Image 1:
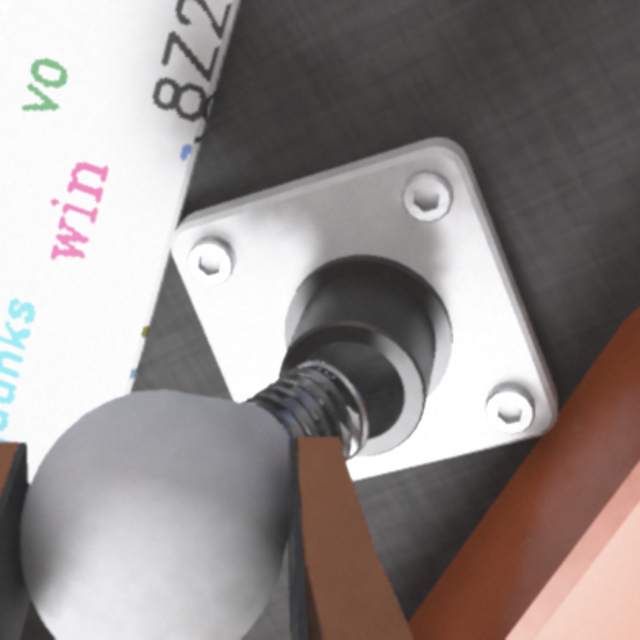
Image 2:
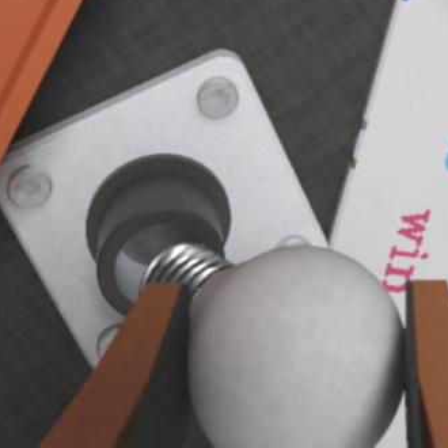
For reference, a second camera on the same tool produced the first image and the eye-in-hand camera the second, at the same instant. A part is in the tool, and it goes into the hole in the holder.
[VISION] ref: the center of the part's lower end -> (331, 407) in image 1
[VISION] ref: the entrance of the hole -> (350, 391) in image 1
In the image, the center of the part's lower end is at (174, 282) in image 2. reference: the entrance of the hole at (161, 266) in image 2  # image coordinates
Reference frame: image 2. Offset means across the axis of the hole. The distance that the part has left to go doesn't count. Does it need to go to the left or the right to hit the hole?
left

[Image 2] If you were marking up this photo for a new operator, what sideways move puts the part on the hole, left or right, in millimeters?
Left, 1.6 mm

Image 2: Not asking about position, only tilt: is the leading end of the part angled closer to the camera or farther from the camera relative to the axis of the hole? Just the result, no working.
Farther

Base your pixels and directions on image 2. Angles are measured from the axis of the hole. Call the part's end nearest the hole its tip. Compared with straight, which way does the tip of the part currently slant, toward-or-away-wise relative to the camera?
Away from the camera

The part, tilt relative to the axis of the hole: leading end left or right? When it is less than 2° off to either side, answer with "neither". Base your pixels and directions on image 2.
Left

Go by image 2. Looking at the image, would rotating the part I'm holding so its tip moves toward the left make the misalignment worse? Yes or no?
Yes

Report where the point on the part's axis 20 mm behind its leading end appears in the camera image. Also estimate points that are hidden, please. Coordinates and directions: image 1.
(207, 492)

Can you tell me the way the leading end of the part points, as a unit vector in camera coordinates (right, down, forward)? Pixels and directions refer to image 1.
[0.66, -0.20, 0.72]

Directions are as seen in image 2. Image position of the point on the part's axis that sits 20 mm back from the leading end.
(262, 336)

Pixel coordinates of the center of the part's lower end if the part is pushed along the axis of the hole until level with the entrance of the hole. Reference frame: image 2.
(173, 267)

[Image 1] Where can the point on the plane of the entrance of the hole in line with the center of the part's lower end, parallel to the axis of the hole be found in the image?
(337, 388)

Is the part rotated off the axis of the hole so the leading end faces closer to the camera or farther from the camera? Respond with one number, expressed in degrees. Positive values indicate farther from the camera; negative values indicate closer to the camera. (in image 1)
-11

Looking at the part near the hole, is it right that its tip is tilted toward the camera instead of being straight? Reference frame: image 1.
Yes
